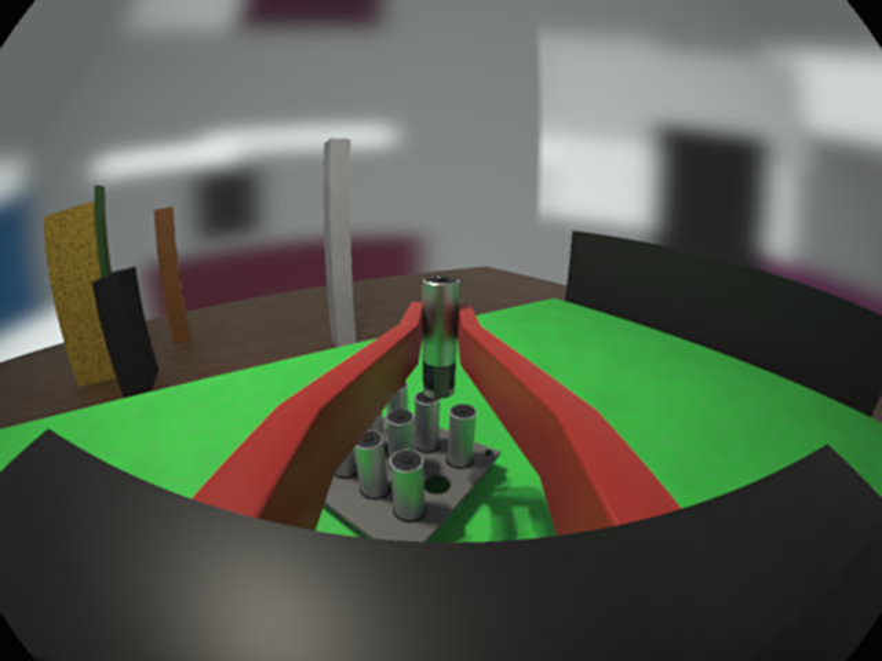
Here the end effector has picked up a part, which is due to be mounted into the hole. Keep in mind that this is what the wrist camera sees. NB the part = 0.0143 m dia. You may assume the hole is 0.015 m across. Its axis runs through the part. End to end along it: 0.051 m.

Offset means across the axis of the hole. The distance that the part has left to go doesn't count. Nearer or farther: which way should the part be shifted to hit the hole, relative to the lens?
Nearer
